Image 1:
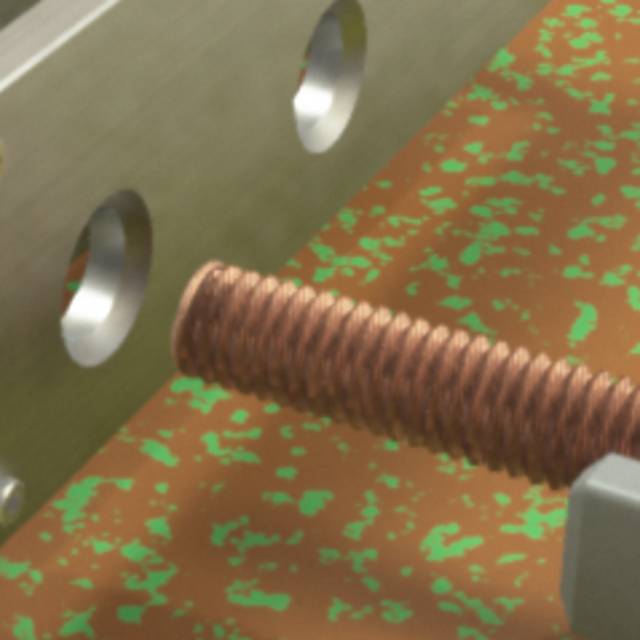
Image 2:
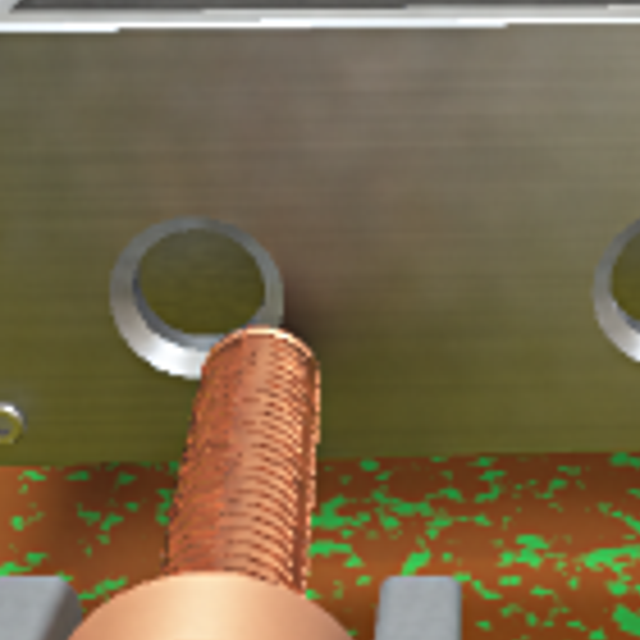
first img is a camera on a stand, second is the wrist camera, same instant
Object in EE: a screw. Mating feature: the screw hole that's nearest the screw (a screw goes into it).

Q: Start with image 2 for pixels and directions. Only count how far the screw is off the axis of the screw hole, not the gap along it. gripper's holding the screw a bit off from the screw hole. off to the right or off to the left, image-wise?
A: to the right
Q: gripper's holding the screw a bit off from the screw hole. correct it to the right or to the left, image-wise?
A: to the left
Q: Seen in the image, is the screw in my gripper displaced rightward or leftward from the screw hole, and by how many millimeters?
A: Rightward, 8.0 mm
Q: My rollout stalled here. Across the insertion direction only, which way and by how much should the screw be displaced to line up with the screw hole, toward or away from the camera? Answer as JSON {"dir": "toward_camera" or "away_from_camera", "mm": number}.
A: {"dir": "toward_camera", "mm": 4.2}
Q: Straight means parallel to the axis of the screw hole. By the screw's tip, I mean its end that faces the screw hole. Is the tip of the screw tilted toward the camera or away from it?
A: toward
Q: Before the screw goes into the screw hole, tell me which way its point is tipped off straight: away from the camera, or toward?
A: Toward
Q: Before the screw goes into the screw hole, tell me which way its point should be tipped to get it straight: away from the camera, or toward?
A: Away
